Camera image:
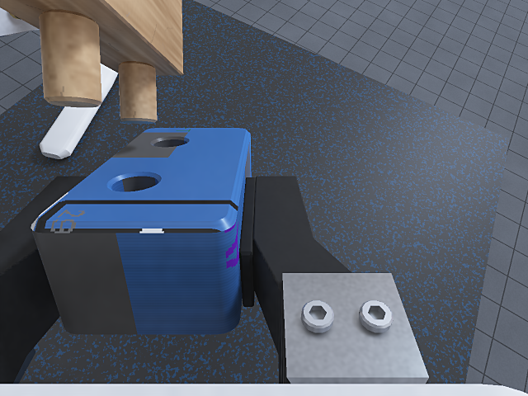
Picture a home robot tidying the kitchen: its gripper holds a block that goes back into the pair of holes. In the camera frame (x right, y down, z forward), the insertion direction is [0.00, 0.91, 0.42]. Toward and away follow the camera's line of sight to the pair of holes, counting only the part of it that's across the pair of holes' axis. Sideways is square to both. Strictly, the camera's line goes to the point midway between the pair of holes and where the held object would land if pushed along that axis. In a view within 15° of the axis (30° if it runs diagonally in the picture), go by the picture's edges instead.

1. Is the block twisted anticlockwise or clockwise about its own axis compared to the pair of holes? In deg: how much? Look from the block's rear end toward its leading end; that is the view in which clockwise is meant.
1 degree clockwise
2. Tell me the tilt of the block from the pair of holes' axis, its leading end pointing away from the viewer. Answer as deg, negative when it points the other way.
-18
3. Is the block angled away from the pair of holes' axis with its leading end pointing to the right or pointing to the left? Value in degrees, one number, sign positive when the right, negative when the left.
-7
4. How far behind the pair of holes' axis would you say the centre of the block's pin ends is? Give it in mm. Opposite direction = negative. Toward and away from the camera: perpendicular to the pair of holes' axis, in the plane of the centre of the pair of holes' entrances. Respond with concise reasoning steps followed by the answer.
Leading end at [112, 115], pair of holes at [155, 158]
Gap along the axis ≈ 11.3 mm
Pushed straight in, it lands at [122, 167]
Its miss has a component of 5.2 px toward the viewer
Scale that way ≈ 1.42 px/mm
Offset = 5.2 / 1.42 = 3.7 mm
Final answer: -3.7
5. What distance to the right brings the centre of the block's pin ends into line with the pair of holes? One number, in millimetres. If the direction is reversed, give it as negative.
7.1
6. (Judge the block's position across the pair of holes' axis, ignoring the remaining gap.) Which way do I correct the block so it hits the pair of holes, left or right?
right
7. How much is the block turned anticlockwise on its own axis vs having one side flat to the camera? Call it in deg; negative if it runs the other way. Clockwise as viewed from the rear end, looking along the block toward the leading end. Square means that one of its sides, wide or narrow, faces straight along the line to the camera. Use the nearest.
-25
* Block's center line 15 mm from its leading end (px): [109, 38]
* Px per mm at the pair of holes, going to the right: 4.5
